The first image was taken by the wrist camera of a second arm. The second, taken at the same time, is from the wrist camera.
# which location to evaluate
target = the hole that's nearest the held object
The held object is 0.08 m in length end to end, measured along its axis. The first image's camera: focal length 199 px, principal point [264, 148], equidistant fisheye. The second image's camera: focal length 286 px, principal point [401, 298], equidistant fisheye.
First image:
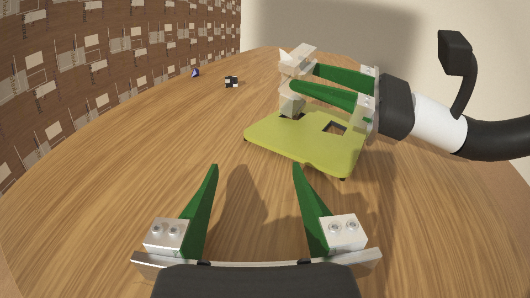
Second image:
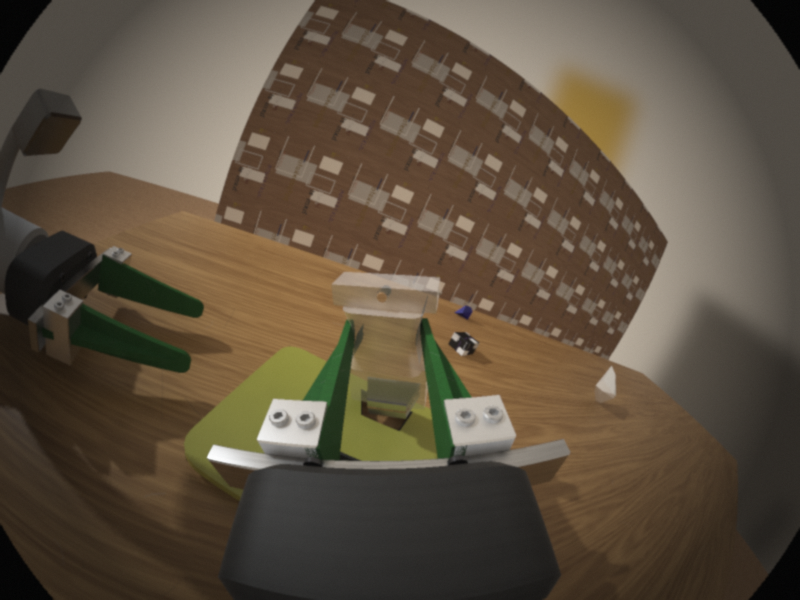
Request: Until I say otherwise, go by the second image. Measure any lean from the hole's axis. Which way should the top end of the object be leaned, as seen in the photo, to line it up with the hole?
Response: Right
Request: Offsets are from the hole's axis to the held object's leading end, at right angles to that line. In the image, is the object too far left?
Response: No
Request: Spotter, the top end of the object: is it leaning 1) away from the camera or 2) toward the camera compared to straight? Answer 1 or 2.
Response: 2
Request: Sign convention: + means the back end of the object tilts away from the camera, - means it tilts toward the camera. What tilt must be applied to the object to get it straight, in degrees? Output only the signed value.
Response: +13.8
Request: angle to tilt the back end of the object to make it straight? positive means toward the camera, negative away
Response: -13.8°
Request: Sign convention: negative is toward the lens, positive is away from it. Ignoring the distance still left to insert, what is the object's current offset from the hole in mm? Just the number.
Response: 1.6
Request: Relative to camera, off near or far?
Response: Far
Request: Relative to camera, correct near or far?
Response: Near
